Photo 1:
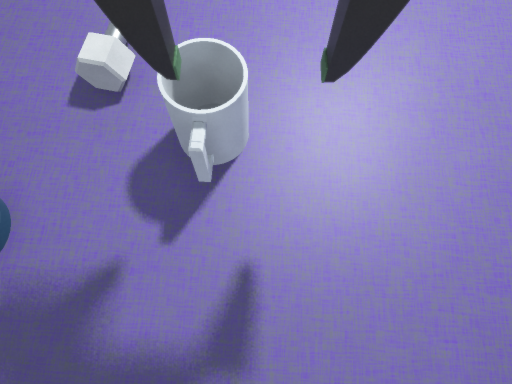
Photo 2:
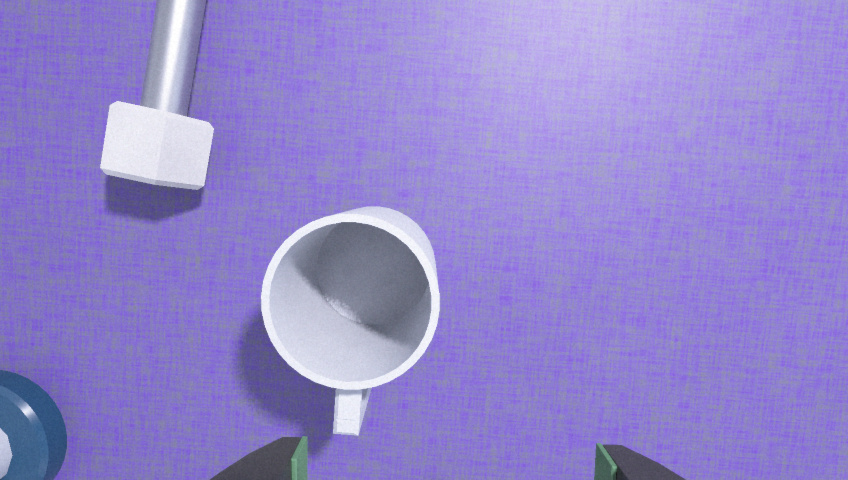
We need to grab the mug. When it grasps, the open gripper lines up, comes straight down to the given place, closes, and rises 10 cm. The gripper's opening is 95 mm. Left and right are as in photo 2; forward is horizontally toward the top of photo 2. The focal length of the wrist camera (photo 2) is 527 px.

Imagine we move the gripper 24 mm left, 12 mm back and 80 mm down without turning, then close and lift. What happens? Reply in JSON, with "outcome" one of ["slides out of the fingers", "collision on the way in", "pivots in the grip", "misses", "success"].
{"outcome": "success"}

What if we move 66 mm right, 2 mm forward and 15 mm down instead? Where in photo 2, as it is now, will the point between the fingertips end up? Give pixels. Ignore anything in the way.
[634, 438]

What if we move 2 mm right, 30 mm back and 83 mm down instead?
[446, 434]

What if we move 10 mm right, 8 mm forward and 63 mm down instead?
[467, 374]

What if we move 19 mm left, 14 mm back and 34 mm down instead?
[399, 451]

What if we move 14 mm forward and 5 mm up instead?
[450, 428]
